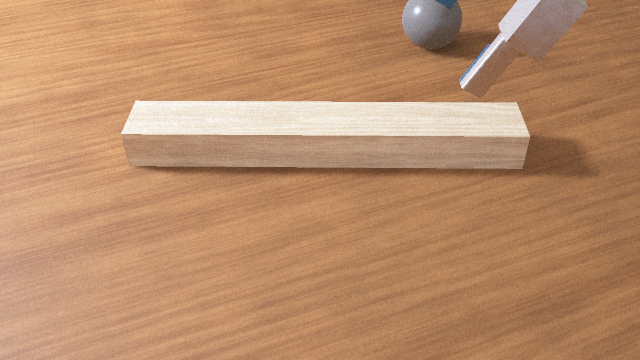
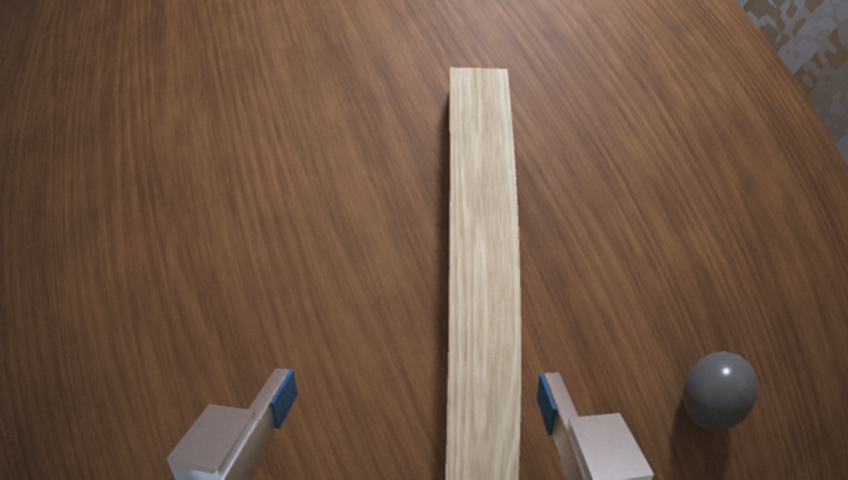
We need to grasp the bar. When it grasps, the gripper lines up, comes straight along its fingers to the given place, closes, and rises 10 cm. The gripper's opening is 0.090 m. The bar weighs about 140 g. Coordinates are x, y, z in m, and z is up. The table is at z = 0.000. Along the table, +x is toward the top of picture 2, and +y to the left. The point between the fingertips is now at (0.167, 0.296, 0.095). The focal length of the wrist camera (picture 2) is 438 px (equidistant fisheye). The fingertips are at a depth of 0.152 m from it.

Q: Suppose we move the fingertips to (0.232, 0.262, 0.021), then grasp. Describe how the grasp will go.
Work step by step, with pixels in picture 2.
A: Open fingertips: (405, 260) and (564, 259)
Their height above the table: 0.021 m
Way in: clear.
The fingers overlap it by 0.008 m from their tips.
Width at the pads: 0.037 m
Once gripped, the pads press on it head-on.
Weight: about 140 g
Center of mass: (482, 258)
The pads can hold that.
Answer: It's held firmly, and lifts cleanly.
